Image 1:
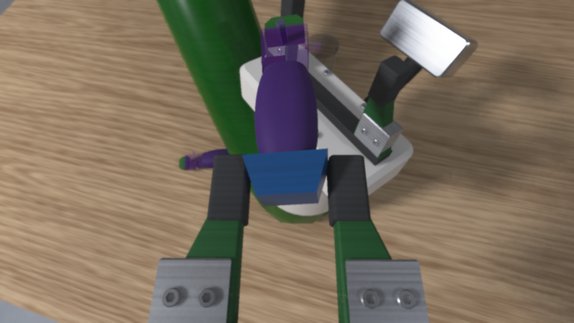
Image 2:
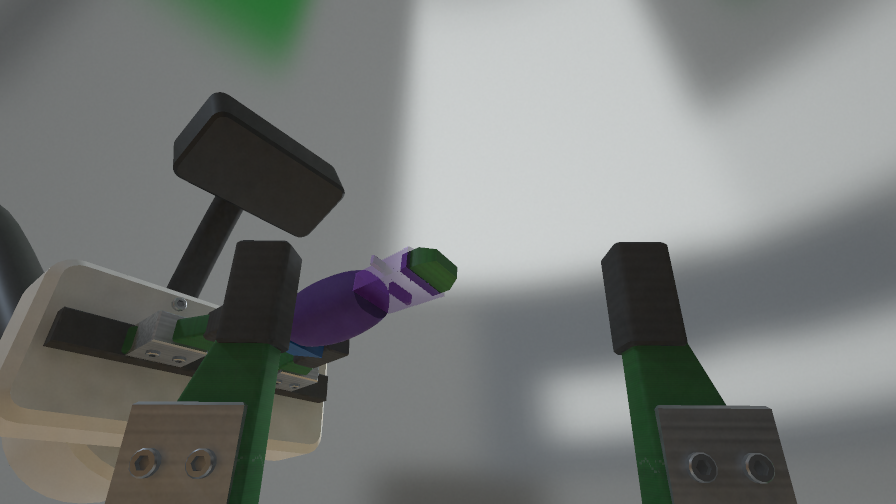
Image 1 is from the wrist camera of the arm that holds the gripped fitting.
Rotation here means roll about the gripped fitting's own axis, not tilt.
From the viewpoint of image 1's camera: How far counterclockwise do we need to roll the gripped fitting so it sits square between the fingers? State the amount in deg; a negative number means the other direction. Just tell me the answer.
-7
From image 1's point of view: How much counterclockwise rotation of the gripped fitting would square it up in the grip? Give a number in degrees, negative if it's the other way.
-7
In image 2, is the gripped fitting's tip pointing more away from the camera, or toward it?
toward
